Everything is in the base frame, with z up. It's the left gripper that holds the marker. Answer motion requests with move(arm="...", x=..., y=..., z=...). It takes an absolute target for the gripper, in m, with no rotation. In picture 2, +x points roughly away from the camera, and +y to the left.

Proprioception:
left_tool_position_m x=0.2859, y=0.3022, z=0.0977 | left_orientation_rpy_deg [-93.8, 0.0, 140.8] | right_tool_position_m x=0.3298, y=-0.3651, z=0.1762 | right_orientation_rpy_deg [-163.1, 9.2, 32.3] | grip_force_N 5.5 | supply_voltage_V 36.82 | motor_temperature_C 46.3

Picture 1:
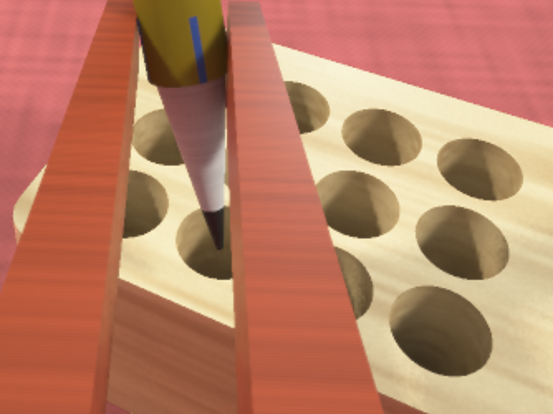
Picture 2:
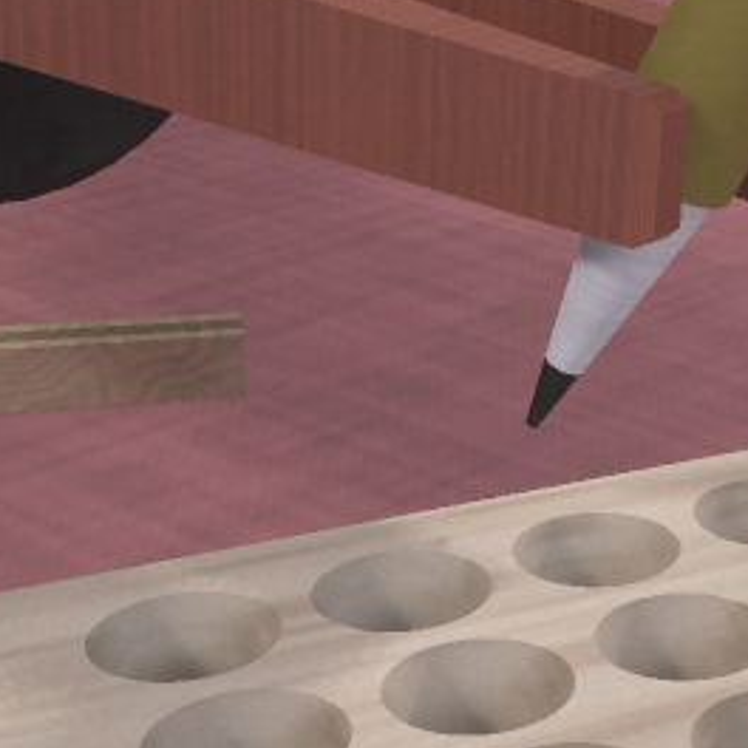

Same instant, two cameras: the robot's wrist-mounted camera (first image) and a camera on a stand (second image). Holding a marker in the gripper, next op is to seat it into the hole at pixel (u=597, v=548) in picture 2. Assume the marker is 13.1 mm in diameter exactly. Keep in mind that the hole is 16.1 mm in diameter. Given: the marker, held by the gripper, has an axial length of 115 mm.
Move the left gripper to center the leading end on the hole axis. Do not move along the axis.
move(arm="left", x=0.2794, y=0.2956, z=0.0977)
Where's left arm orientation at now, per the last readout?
[-93.8, 0.0, 140.8]
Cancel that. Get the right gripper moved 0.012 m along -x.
move(arm="right", x=0.3178, y=-0.3651, z=0.1762)
